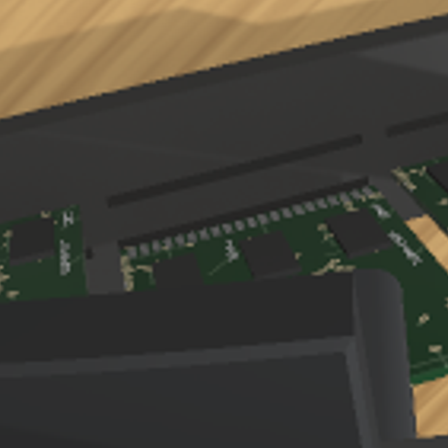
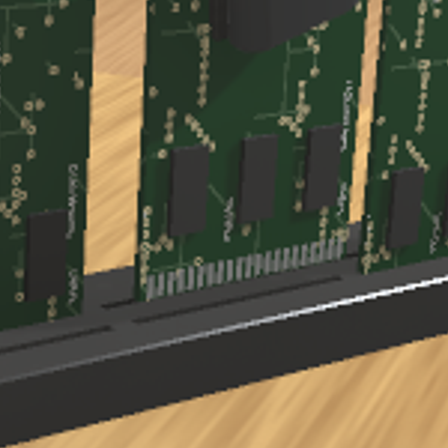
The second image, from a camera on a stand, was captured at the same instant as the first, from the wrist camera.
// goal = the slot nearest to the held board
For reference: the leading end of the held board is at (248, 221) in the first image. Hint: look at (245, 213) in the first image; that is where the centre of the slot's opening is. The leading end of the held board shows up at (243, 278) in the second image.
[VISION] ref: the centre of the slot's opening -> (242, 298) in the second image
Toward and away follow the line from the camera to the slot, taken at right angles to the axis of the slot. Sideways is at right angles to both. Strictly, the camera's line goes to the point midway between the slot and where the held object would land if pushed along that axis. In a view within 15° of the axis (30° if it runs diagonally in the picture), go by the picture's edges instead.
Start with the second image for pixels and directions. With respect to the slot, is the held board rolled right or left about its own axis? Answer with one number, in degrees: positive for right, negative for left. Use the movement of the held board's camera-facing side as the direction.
0
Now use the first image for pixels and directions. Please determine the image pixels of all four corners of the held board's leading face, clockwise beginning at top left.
(121, 249), (371, 185), (373, 193), (123, 258)
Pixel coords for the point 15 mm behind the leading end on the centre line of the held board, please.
(267, 259)
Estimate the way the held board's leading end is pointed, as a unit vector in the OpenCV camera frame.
[-0.27, -0.30, 0.91]
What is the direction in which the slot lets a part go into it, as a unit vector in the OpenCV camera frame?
[-0.28, -0.30, 0.91]
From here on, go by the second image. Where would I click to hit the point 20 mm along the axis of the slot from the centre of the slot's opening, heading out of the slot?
(251, 177)
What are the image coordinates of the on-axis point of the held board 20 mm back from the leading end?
(252, 156)
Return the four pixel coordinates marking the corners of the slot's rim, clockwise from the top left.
(130, 320), (336, 275), (344, 278), (138, 324)
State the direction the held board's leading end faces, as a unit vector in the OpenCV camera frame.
[-0.04, 0.94, 0.34]
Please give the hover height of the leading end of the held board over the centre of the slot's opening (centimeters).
0.3
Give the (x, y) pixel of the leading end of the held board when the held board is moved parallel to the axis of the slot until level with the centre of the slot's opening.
(242, 298)
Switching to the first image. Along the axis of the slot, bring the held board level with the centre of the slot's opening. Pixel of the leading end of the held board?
(245, 213)
